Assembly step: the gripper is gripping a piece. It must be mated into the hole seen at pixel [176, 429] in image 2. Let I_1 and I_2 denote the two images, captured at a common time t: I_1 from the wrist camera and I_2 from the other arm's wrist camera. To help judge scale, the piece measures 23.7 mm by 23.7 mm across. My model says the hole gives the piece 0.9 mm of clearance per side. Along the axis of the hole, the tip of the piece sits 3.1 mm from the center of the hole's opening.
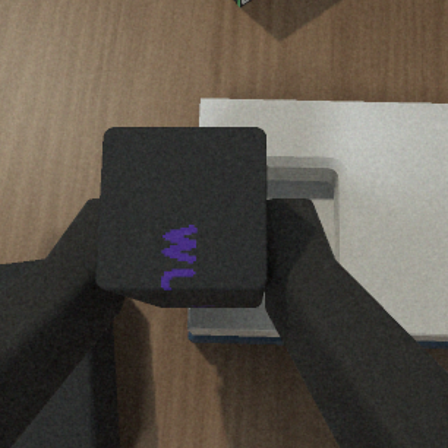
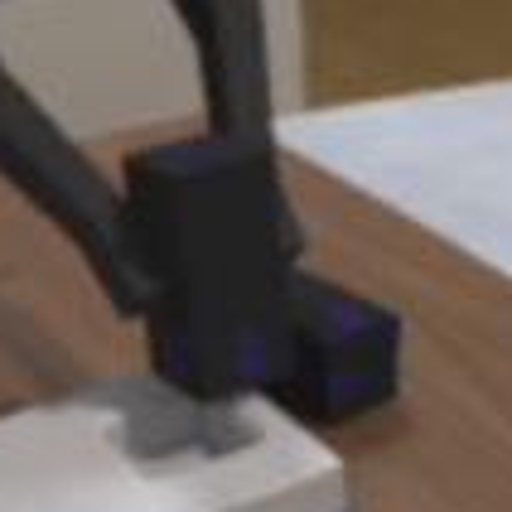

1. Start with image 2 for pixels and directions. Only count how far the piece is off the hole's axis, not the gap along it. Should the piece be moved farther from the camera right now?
No
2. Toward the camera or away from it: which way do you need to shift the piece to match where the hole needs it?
Toward
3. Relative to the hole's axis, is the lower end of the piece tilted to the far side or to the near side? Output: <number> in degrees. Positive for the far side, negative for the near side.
-4.4
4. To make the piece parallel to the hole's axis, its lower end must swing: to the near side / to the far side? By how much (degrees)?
4.4° to the far side
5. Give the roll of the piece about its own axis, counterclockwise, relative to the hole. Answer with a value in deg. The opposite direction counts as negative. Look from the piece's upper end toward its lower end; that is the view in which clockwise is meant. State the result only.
1.5
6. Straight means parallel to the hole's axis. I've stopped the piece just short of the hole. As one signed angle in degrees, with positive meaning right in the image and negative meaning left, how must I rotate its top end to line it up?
2.6°
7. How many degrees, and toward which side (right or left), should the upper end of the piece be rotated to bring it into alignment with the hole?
2.6° to the right
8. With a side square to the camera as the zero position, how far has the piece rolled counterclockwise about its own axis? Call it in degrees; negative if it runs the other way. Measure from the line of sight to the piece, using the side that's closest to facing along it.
28.2
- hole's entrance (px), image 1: (285, 214)
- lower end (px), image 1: (208, 254)
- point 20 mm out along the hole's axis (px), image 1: (290, 186)
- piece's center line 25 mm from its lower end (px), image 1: (198, 235)
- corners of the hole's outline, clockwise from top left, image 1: (233, 162), (339, 165), (341, 269), (229, 266)
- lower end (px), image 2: (221, 372)
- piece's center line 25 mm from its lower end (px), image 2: (208, 265)
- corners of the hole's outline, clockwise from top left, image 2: (95, 422), (200, 386), (260, 437), (150, 477)
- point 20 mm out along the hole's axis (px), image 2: (168, 345)
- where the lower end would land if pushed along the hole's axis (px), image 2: (222, 384)
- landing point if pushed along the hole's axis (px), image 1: (210, 257)
